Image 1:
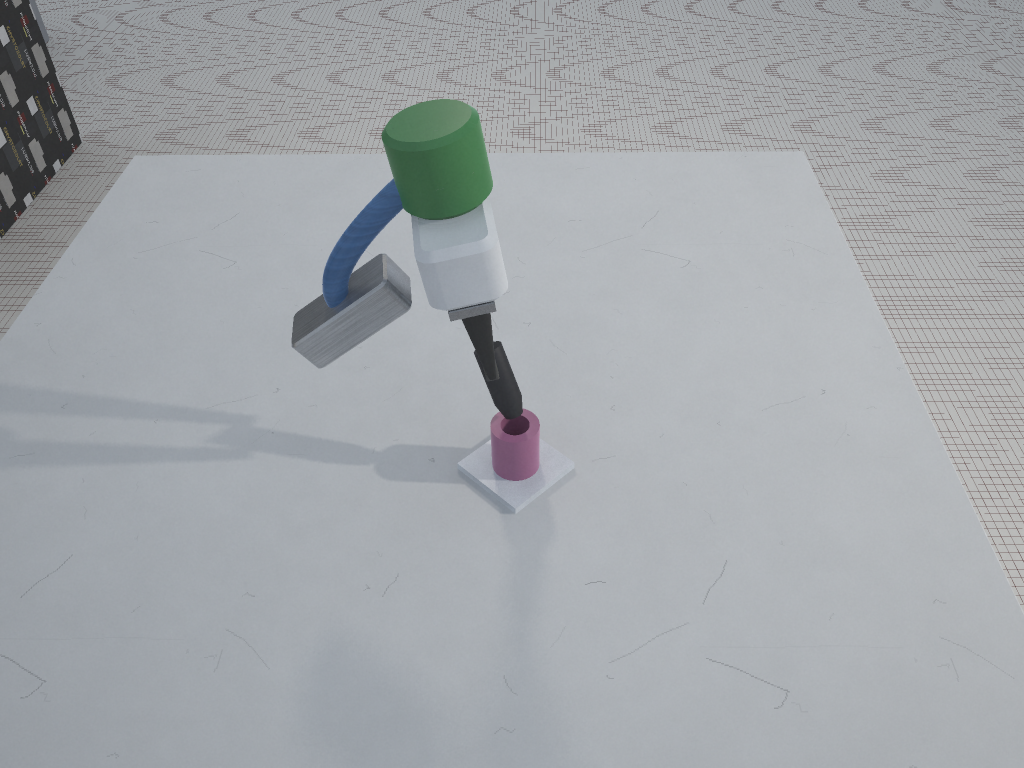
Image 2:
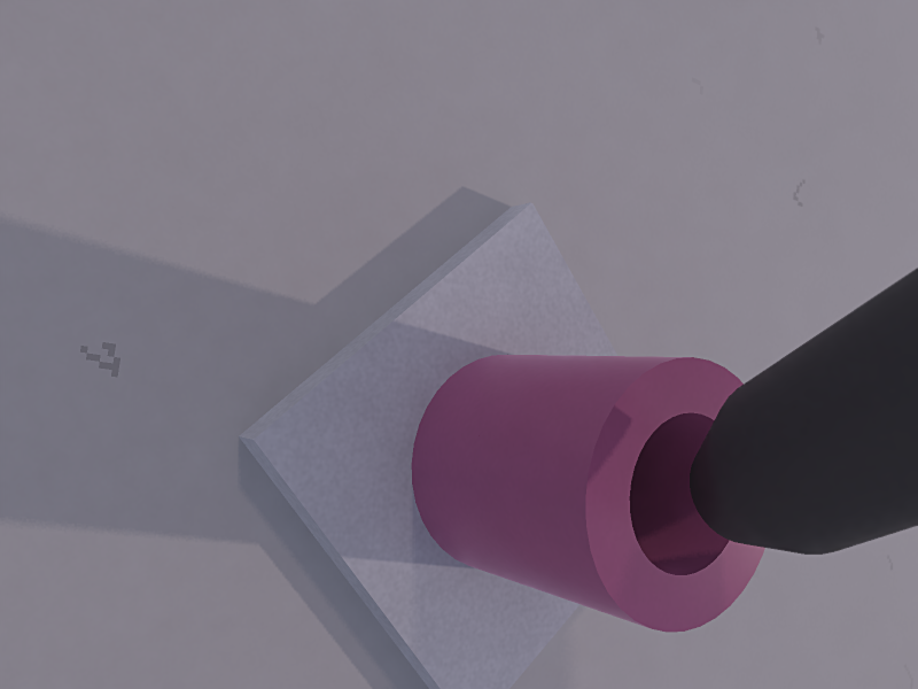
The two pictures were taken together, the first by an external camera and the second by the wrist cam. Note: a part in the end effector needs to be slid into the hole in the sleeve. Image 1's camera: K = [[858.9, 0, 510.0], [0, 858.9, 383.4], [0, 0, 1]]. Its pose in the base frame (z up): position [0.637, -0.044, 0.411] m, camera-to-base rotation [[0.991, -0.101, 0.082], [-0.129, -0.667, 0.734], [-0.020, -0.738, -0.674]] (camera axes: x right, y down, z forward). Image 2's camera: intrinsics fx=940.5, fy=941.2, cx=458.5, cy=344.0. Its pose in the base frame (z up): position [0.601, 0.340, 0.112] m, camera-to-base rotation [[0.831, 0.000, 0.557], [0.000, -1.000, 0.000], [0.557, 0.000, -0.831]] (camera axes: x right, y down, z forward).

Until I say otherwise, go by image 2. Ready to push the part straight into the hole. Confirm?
No. Swing the part's back end 19.0° toward the bottom of the picture and 21.8° further from the camera, pivoting on its tip. Shift the part 1 mm toward the bottom of the picture and 1 mm further from the camera. Then push it straight in.
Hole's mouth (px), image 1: [515, 424]
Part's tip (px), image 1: [514, 414]
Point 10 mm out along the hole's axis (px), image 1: [514, 413]
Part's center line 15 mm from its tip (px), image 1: [505, 393]
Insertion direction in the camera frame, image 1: [0.02, 0.74, 0.67]
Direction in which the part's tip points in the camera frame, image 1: [0.34, 0.88, 0.33]
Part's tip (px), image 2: [738, 489]
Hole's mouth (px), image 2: [688, 493]
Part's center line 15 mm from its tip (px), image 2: [825, 448]
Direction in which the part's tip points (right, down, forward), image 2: [-0.26, 0.39, 0.89]
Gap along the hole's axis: 7 mm
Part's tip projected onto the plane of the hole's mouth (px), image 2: [687, 481]
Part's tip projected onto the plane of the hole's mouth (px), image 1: [514, 423]
